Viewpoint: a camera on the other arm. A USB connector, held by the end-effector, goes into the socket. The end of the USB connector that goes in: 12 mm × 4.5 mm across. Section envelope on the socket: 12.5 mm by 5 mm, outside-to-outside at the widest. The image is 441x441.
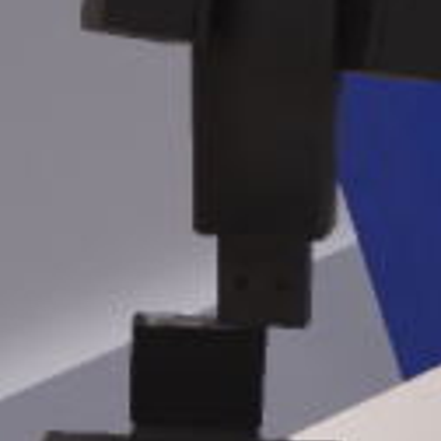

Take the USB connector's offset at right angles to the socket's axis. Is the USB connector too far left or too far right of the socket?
right
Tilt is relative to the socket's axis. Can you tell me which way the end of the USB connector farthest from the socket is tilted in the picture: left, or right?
Left
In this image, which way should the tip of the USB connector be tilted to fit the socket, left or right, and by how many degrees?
Left, 2.3 degrees
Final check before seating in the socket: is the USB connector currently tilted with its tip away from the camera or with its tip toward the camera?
It is tilted with its tip 4.8° away from the camera.
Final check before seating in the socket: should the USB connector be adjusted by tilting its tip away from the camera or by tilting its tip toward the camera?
It should be adjusted by tilting its tip 4.8° toward the camera.
